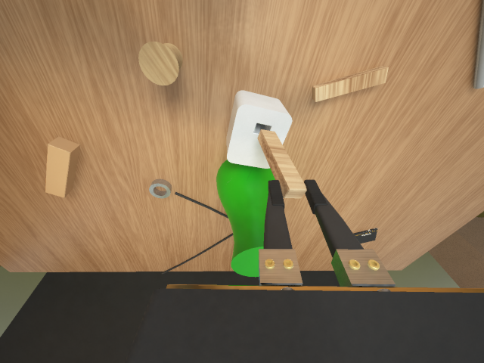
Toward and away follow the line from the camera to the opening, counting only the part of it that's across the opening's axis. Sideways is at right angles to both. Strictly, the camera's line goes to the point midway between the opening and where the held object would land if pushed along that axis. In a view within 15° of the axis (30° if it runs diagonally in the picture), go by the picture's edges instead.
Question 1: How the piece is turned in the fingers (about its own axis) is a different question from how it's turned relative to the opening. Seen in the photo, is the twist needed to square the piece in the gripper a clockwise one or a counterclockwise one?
It's a counterclockwise twist.
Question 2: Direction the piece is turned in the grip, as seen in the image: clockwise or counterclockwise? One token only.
clockwise
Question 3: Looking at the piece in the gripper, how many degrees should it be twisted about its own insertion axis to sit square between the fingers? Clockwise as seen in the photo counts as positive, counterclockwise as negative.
-19°
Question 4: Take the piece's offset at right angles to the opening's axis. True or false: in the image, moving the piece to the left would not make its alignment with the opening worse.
True
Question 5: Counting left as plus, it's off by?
-2 mm
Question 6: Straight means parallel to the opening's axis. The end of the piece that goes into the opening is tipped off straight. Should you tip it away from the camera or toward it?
away
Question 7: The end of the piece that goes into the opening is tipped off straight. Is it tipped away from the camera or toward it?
toward
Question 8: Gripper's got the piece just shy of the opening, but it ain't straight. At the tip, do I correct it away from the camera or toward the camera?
Away
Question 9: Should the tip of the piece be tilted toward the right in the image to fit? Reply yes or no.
yes
